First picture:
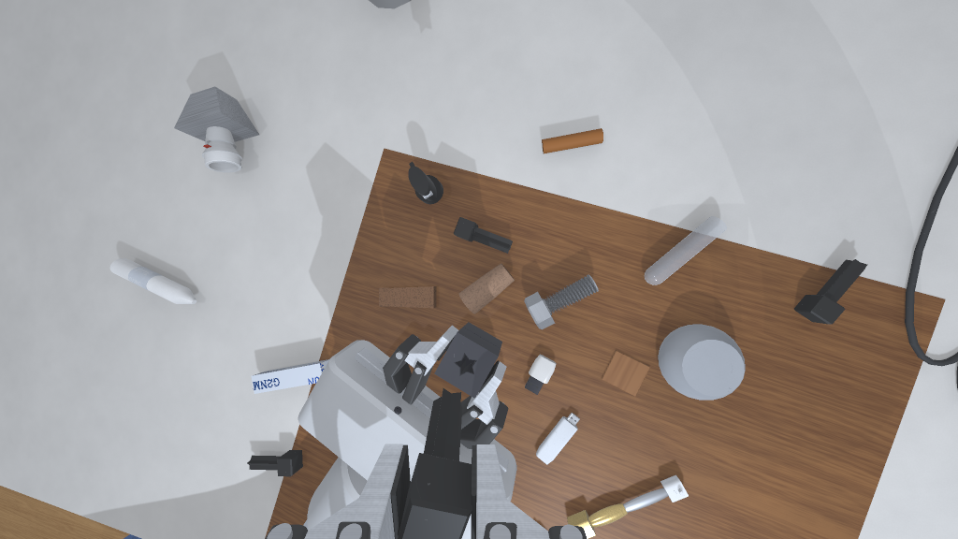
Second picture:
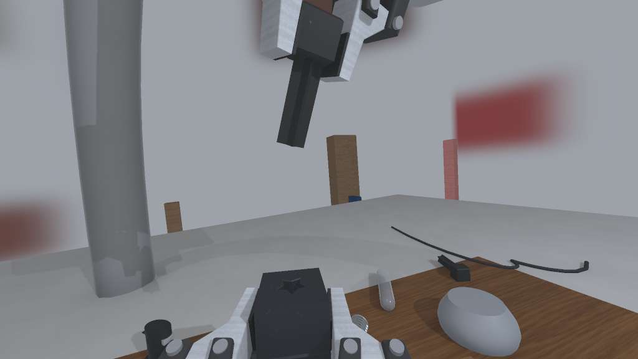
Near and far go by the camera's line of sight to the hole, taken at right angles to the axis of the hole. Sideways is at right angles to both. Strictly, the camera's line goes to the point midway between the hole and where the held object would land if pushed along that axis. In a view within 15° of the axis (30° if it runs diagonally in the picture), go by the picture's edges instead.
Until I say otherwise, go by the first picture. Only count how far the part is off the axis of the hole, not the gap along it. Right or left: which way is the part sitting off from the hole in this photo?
right
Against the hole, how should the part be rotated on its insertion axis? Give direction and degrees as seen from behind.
Clockwise 12.0°
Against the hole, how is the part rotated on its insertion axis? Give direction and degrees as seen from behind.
Anticlockwise 12.0°
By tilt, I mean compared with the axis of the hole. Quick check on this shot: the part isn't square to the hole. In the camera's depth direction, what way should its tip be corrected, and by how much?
Away from the camera, 12.0°
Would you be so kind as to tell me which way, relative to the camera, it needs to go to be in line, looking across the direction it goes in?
Away from the camera
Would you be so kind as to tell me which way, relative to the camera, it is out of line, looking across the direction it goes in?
Toward the camera
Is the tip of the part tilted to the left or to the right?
The tip is tilted to the left.
